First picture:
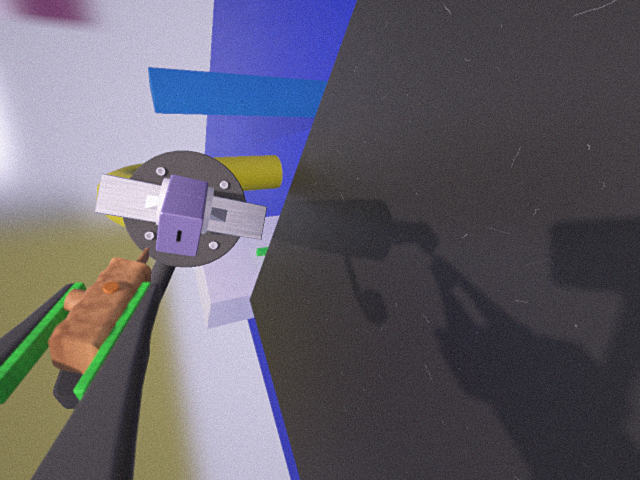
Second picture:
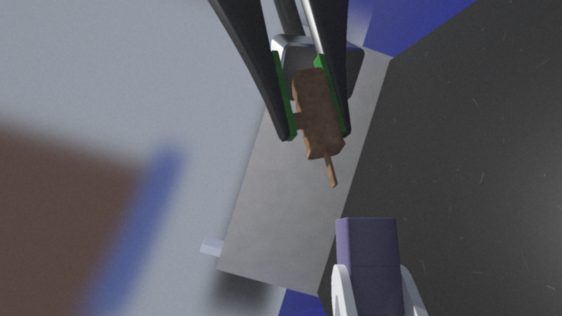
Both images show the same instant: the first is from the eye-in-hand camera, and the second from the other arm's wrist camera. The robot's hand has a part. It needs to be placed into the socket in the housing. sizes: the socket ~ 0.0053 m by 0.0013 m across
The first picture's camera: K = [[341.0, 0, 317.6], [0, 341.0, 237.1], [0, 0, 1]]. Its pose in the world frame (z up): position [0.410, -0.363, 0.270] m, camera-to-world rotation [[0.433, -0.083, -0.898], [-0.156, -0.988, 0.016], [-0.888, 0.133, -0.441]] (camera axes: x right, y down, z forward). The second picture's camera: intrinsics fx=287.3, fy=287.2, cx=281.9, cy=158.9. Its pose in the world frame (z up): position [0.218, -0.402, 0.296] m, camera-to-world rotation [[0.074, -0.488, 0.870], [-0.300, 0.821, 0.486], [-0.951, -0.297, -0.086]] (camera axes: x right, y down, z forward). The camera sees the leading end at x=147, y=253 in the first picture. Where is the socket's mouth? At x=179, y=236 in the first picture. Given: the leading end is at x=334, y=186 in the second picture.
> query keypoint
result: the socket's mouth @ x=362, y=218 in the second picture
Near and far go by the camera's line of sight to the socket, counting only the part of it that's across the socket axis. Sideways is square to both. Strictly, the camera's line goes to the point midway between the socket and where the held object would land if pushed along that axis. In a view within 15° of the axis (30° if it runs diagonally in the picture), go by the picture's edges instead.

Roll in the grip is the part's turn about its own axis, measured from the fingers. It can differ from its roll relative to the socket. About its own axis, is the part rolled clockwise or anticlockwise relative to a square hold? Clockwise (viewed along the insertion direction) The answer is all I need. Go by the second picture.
clockwise
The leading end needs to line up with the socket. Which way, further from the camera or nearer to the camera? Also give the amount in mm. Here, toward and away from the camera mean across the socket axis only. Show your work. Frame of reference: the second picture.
The second picture: leading end at x=334, y=186, socket at x=362, y=218
The first picture: leading end at x=147, y=253, socket at x=179, y=236
Let g be the gap along the axis, d the offset away from the second picture's camera, and s the offset to the right in the second picture
s ≈ -7.7 mm
In the second picture it looks 9.7 mm out along the axis: 1.0 g - 0.04 d = 9.7
In the first picture it looks 7.1 mm out along the axis: 0.66 g - 0.74 d + 0.14 s = 7.1
Solving: g = 9.6 mm, d = -2.5 mm
Answer: 2.5 mm further
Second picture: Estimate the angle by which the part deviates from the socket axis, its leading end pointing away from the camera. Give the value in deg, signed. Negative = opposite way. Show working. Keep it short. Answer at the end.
Leading end at x=334, y=186
30 mm back along its center line: x=312, y=100
If it were straight, that would be at x=330, y=95
The difference has a component of 0.7 px further from the camera
At about 1.34 px/mm, that's 0.7 / 1.34 = 0.5 mm
Its tail end leans asin(0.5 / 30) = 1° that way, so its leading end points nearer to the camera
Answer: -1
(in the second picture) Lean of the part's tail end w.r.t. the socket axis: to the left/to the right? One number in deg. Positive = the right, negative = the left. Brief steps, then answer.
Leading end at x=334, y=186
30 mm back along its center line: x=312, y=100
If it were straight, that would be at x=330, y=95
The difference has a component of 18.8 px to the left
At about 3.04 px/mm, that's 18.8 / 3.04 = 6.2 mm
Its tail end leans asin(6.2 / 30) = 12° that way, so its leading end points to the right
Answer: -12
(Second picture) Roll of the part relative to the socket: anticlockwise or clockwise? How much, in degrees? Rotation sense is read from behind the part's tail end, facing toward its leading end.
2° anticlockwise
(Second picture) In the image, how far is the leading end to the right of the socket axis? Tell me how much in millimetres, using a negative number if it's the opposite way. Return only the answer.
-7.7
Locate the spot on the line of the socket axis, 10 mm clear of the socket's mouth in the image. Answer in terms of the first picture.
x=174, y=256
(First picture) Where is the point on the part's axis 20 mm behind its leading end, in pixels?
x=116, y=298
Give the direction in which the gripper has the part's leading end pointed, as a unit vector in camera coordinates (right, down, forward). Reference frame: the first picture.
[0.00, -0.56, 0.83]
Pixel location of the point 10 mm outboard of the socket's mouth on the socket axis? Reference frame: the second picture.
x=360, y=185
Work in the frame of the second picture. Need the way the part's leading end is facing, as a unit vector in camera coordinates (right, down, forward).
[0.20, 0.93, -0.30]
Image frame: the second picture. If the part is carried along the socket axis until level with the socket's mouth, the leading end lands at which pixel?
x=336, y=218
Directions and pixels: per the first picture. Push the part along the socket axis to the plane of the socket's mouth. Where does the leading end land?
x=153, y=233
